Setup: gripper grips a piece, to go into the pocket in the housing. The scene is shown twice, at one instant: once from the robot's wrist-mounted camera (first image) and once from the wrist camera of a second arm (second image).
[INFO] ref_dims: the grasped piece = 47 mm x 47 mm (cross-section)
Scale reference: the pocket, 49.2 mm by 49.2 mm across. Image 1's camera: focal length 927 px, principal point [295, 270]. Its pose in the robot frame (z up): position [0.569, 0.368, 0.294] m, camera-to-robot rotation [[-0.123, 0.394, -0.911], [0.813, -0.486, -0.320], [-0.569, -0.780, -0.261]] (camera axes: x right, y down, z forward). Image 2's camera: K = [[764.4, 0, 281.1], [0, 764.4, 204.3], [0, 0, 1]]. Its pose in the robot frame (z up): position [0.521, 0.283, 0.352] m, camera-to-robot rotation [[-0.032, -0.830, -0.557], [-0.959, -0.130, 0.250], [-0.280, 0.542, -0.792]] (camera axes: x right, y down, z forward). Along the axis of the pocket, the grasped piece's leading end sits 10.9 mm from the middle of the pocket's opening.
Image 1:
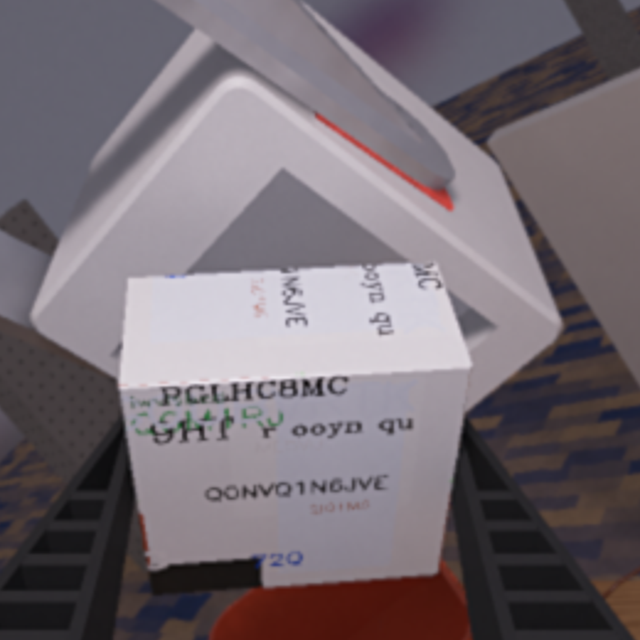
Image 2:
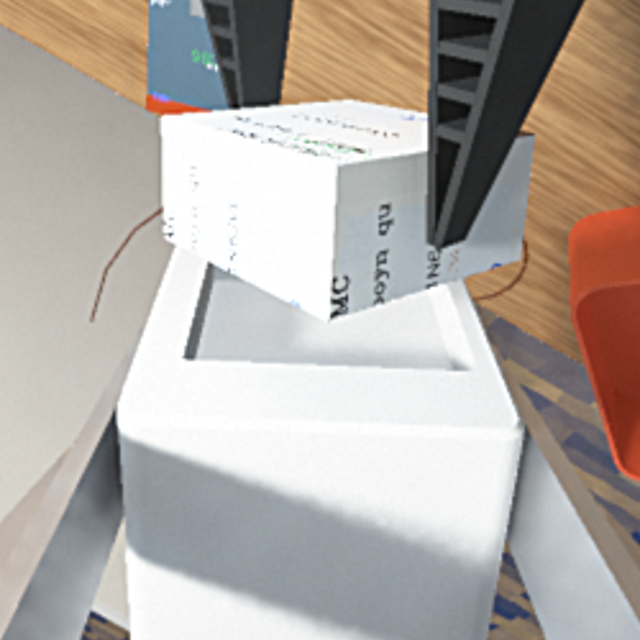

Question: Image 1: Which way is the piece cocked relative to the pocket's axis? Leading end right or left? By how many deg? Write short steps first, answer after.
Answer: Leading end at [284, 380]
20 mm back along its center line: [295, 473]
If it were straight, that would be at [283, 467]
The difference has a component of 12.0 px right
At about 6.64 px/mm, that's 12.0 / 6.64 = 1.8 mm
Its tail end leans asin(1.8 / 20) = 5° that way, so its leading end points left
Final answer: 5 degrees left

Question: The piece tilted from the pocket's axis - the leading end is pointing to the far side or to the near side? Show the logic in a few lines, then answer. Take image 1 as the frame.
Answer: If it were straight, the piece would be seen about 40° from end-on
It's seen about 44° from end-on
Its tail end leans 44 - 40 = 4° to the far side, so its leading end points to the near side
Final answer: near side

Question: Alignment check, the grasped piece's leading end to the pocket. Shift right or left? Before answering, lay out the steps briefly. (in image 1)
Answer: Leading end at [284, 380], pocket at [301, 341]
Gap along the axis ≈ 10.9 mm
Pushed straight in, it lands at [285, 340]
Its miss has a component of 16.7 px left
Scale that way ≈ 5.62 px/mm
Offset = 16.7 / 5.62 = 3.0 mm
Final answer: right

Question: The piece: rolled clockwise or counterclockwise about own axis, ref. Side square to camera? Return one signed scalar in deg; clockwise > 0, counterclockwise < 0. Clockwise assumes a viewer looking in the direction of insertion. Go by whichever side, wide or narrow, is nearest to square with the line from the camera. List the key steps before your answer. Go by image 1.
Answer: Across its leading end, its midline runs from [143, 389] to [422, 372]
Square to the camera, that would run from [145, 397] to [423, 364]
So it's rolled about 5° clockwise
Final answer: 5
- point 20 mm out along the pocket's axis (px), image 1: [302, 418]
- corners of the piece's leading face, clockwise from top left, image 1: [128, 277], [435, 261], [411, 464], [156, 482]
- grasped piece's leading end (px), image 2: [338, 249]
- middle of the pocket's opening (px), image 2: [325, 294]
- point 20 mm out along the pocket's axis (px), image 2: [330, 199]
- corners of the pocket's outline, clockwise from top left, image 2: [213, 237], [432, 245], [478, 371], [181, 360]
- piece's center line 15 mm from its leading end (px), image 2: [342, 170]
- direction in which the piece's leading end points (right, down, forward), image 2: [-0.03, 0.96, 0.27]
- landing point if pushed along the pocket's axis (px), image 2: [335, 300]

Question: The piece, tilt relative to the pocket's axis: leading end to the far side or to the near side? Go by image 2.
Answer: near side

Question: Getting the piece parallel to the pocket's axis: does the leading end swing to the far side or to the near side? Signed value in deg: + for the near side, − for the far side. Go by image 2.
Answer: -6
